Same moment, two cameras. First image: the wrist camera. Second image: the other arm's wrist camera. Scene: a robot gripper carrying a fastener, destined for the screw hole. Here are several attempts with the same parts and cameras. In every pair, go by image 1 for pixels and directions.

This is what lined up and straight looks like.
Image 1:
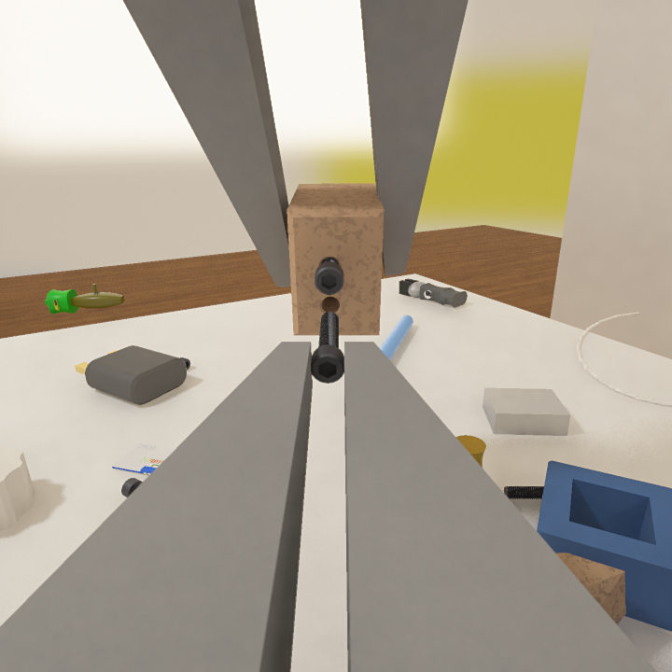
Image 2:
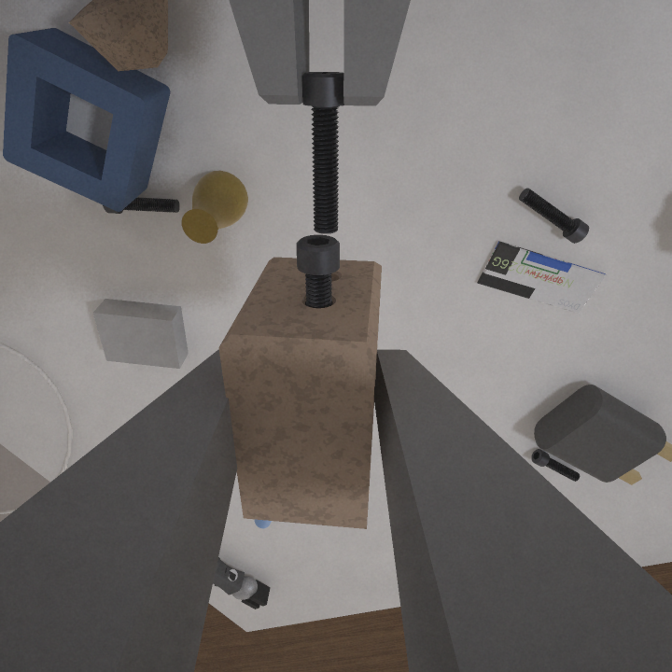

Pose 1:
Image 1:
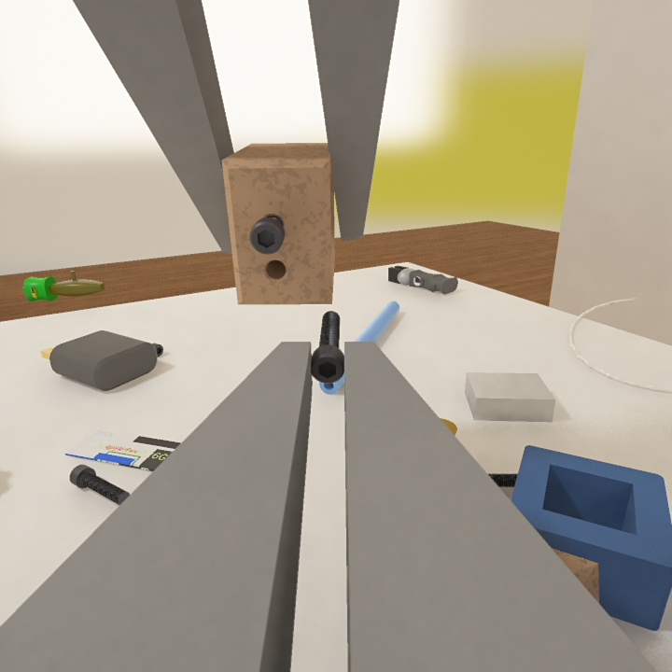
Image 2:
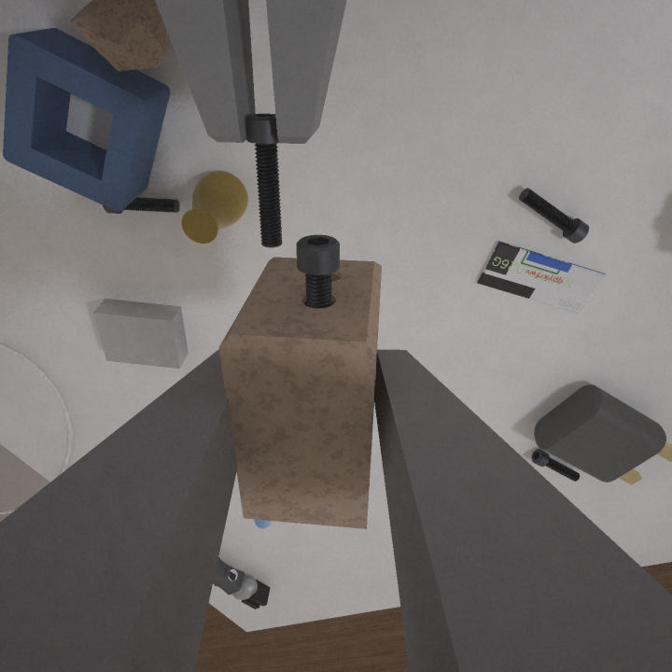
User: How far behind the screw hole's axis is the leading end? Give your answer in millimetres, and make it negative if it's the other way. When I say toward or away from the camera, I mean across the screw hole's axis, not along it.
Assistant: 9.9

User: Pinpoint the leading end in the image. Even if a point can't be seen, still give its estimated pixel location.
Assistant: x=331, y=318

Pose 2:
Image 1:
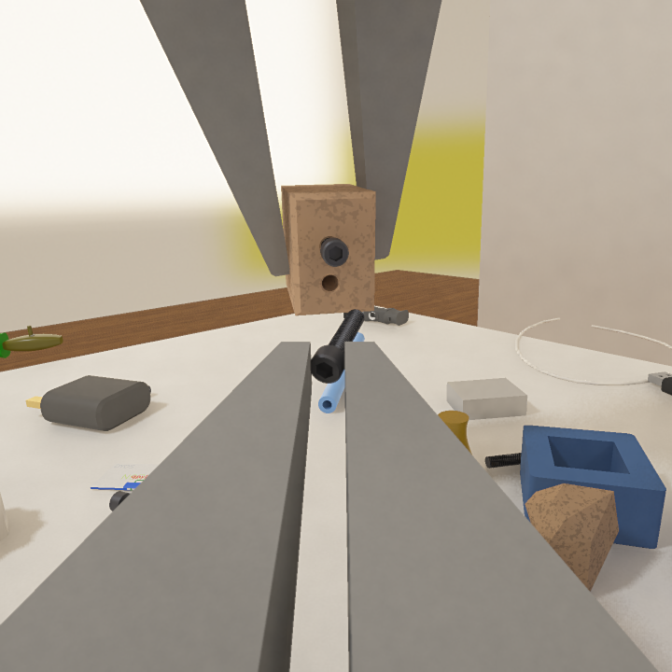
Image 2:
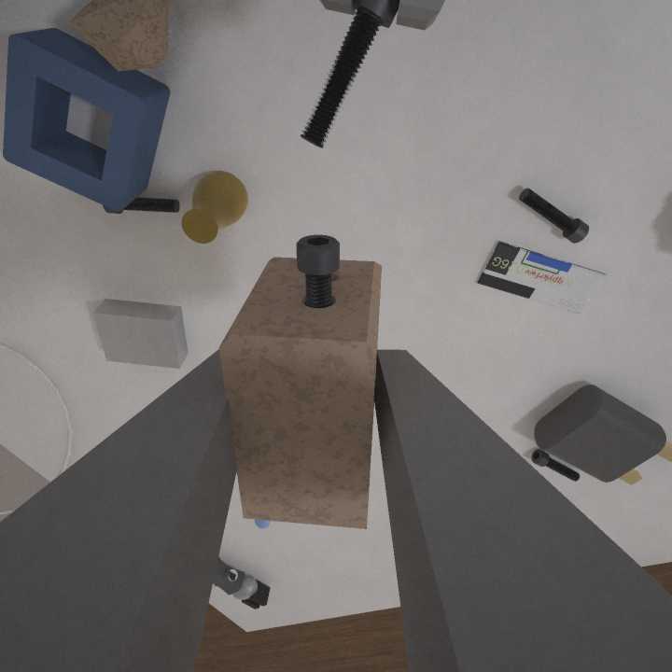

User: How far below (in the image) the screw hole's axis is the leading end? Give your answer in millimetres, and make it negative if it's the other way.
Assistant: 3.0

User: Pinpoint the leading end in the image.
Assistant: x=356, y=316

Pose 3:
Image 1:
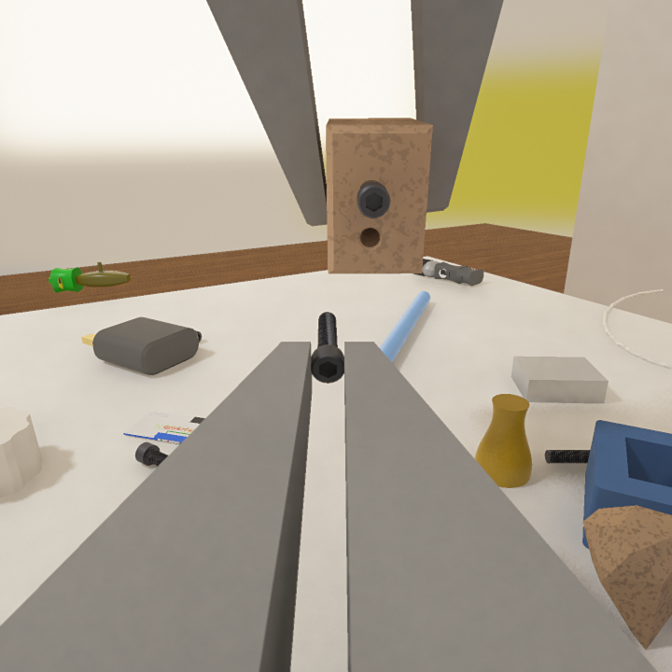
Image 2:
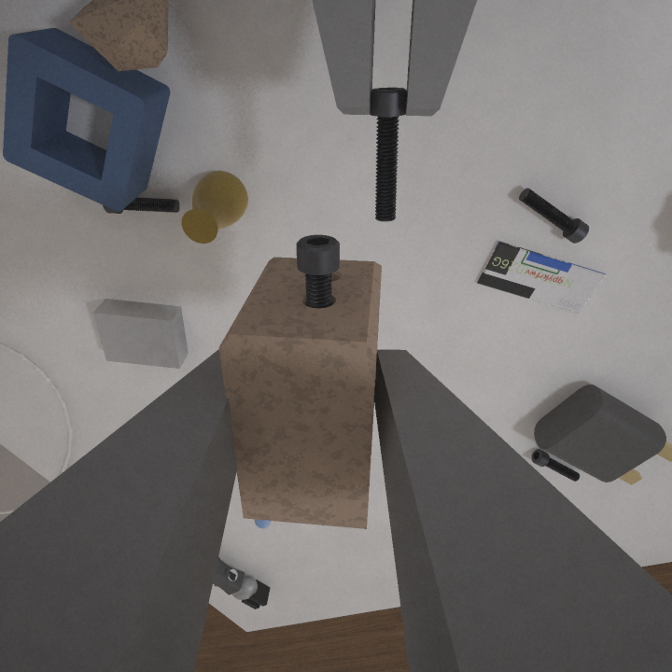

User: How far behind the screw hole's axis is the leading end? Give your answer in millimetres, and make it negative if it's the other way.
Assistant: 20.4

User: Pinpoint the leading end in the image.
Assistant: x=327, y=319

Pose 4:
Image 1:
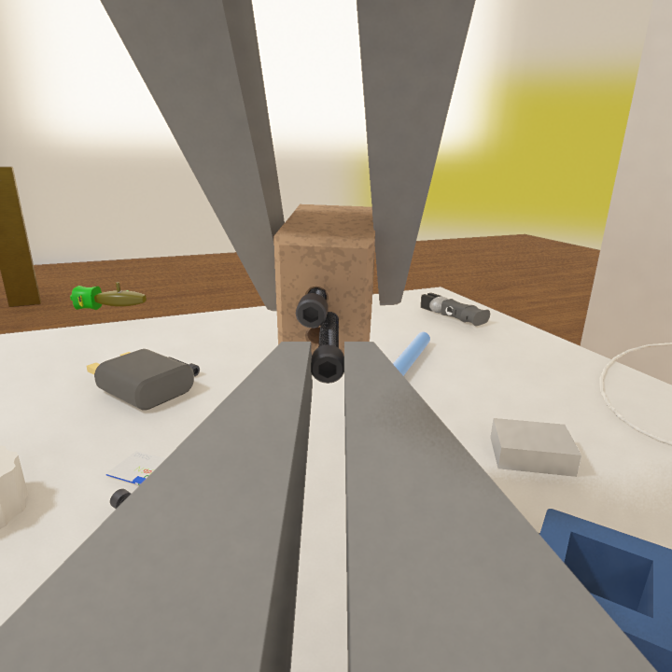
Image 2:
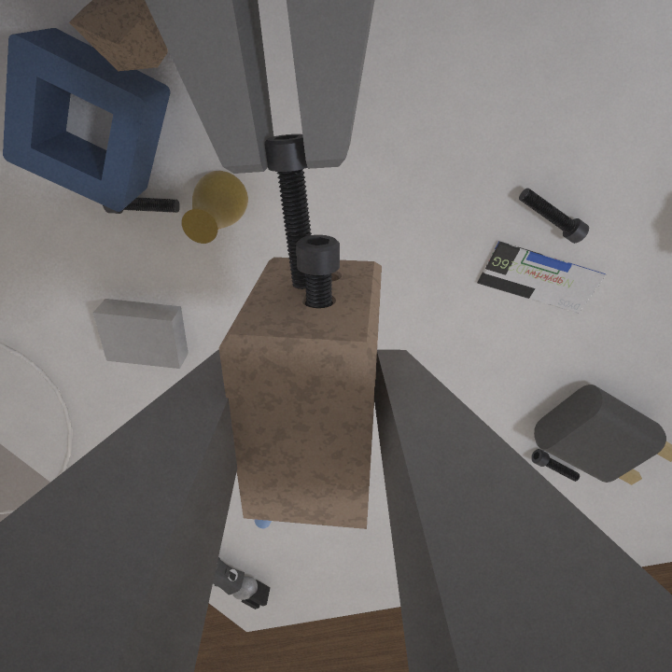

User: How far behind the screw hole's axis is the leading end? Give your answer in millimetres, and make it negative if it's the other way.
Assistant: -6.2

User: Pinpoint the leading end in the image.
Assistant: x=329, y=319

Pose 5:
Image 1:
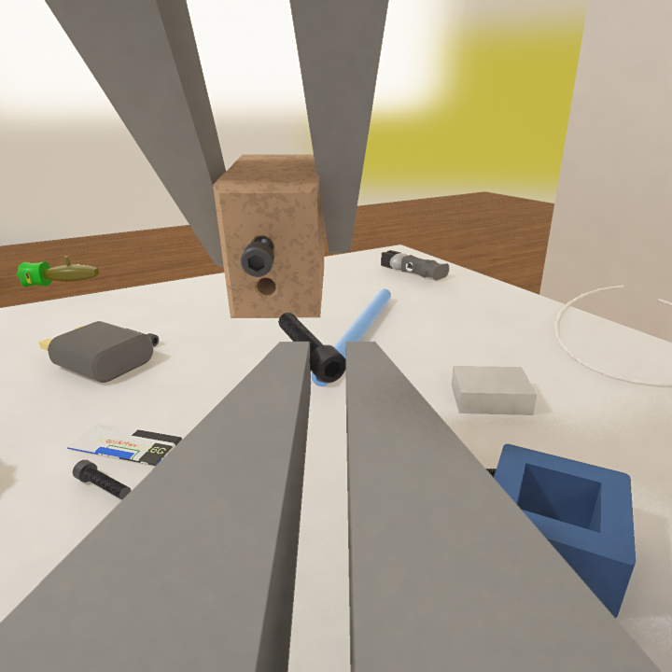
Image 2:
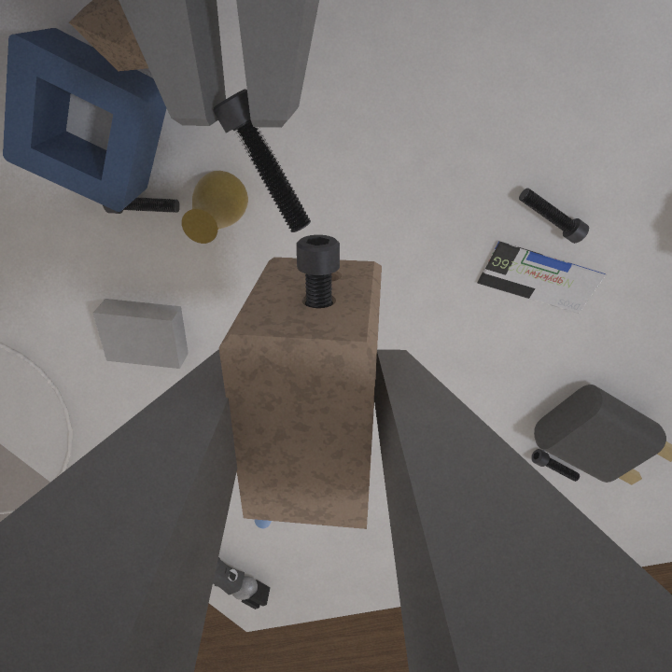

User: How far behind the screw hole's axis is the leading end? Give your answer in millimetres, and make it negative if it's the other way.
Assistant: 4.0

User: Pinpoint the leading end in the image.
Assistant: x=286, y=320
